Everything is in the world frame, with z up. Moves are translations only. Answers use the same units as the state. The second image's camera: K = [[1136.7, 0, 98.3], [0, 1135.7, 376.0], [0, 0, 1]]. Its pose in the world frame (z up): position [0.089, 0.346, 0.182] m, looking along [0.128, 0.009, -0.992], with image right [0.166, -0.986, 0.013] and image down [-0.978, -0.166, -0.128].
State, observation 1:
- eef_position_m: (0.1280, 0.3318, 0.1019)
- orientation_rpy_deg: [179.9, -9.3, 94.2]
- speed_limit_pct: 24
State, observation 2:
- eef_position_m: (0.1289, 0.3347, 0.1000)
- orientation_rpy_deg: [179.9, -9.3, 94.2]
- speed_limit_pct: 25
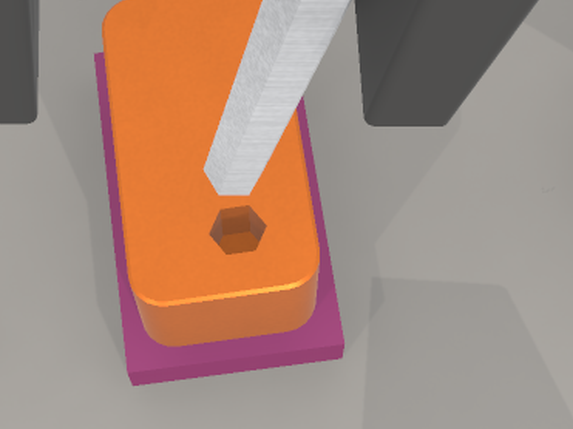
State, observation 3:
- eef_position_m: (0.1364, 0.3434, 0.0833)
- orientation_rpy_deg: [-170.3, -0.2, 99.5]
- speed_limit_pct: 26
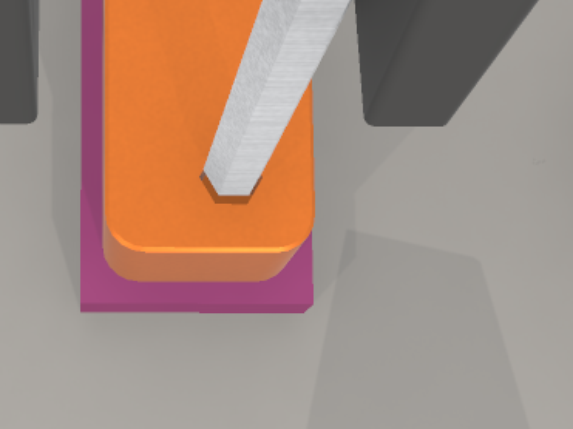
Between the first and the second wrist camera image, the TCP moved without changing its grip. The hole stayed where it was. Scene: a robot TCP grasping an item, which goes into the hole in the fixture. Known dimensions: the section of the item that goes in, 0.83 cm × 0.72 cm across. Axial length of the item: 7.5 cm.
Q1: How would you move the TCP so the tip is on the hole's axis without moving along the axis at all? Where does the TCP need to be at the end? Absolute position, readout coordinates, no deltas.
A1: (0.1363, 0.3433, 0.0833)
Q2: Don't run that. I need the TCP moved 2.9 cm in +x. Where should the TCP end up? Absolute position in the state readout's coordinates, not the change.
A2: (0.1654, 0.3434, 0.0833)
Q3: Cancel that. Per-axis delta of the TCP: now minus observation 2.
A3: (0.0075, 0.0087, -0.0167)
